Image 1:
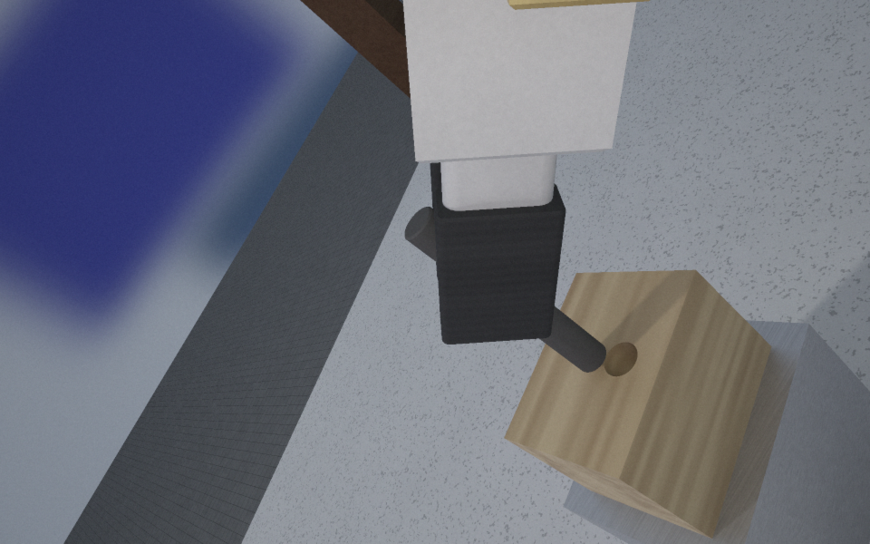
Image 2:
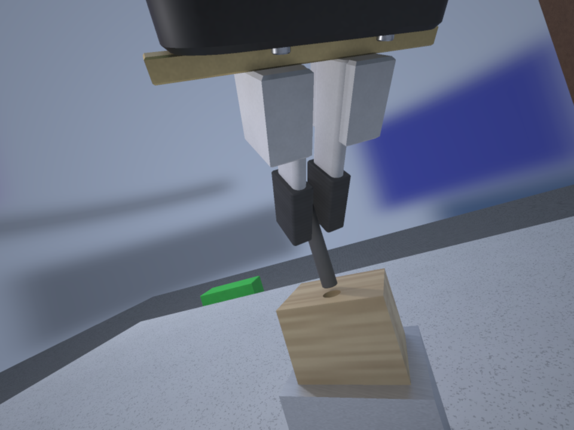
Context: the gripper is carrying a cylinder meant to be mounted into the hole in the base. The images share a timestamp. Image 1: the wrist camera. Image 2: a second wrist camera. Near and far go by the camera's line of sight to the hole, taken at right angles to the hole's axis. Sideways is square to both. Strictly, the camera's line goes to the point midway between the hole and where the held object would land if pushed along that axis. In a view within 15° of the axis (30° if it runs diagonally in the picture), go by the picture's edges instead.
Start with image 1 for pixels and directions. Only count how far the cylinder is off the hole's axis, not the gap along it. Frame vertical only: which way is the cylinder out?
Toward the bottom

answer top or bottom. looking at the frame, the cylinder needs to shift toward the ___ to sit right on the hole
top

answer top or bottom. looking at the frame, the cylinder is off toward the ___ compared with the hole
bottom

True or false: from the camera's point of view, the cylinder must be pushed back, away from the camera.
False

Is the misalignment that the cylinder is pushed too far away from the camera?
Yes
